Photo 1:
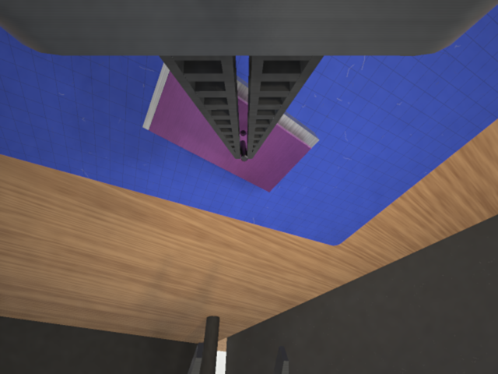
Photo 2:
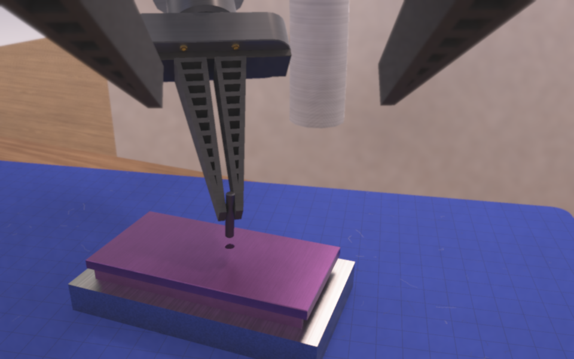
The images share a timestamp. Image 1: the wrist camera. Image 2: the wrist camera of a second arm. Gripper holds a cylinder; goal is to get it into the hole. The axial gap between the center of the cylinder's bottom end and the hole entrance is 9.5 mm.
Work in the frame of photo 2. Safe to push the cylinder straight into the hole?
Not yet. Tilt the cylinder's rear end 3° to the left, pivoting on its tip. Move the cylinder 4.5 mm further from the camera. Then push it straight in.
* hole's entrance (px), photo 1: [243, 133]
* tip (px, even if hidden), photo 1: [242, 142]
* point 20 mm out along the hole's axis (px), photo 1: [243, 143]
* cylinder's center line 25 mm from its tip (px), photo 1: [244, 156]
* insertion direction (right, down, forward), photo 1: [-0.02, -0.64, 0.77]
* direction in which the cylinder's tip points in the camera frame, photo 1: [-0.08, -0.62, 0.78]
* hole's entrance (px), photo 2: [229, 246]
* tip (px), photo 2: [229, 236]
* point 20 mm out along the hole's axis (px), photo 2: [228, 217]
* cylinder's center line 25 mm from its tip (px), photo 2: [230, 198]
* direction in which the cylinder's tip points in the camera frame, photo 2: [-0.06, 0.92, 0.38]
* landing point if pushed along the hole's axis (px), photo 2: [230, 250]
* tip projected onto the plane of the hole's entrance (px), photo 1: [242, 138]
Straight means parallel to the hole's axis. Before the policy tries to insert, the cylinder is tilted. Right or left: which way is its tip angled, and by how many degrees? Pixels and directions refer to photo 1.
Left, 3 degrees
